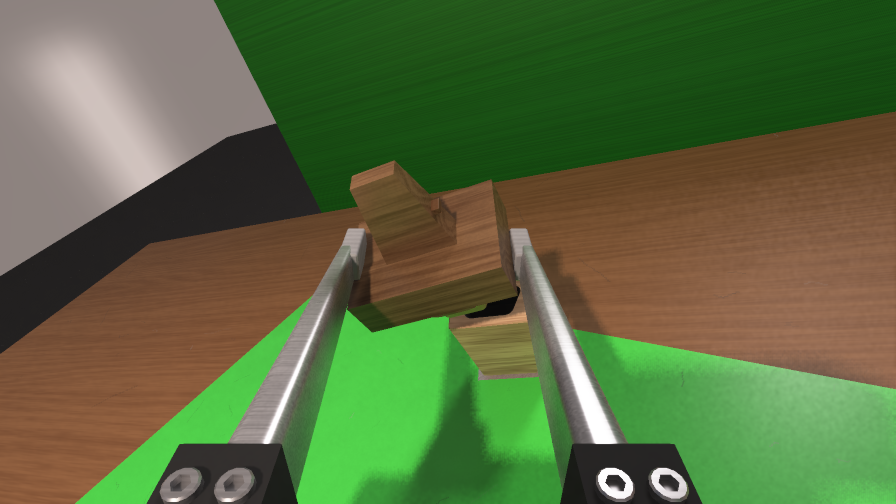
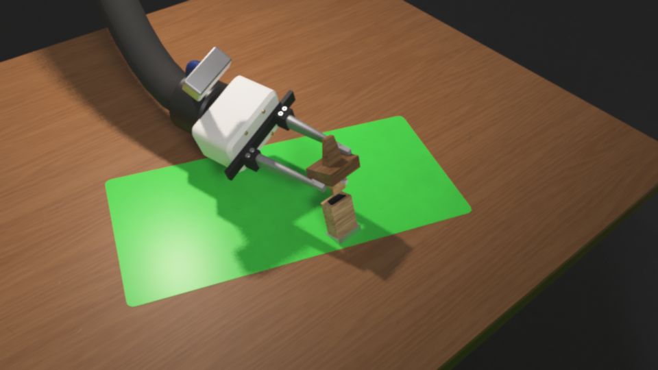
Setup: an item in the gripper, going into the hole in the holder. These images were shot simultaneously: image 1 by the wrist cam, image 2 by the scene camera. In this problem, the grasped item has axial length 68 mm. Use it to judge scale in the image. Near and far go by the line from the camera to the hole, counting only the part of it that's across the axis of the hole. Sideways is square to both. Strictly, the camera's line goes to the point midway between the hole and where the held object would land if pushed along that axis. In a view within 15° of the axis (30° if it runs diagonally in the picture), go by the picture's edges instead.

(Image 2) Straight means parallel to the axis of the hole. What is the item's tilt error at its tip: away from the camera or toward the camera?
The tip is off by 2° toward the camera.
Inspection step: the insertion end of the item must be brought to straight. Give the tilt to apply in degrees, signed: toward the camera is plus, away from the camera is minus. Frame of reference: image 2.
-2°
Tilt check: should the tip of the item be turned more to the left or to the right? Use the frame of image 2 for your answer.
right
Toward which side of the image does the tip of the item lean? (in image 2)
Left
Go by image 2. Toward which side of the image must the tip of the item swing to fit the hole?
Right
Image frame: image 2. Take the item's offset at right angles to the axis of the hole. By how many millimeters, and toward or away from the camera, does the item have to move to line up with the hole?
6.7 mm toward the camera.
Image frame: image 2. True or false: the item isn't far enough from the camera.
False
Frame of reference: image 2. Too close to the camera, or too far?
Too far.
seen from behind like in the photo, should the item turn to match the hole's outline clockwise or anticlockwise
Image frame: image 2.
clockwise
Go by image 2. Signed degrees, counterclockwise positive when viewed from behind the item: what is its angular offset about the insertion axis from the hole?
+8
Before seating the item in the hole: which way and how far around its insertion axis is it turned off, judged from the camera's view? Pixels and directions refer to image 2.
counterclockwise 8°
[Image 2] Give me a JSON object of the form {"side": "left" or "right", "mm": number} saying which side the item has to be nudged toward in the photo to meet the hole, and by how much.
{"side": "left", "mm": 3.4}
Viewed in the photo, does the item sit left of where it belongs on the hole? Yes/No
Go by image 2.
No
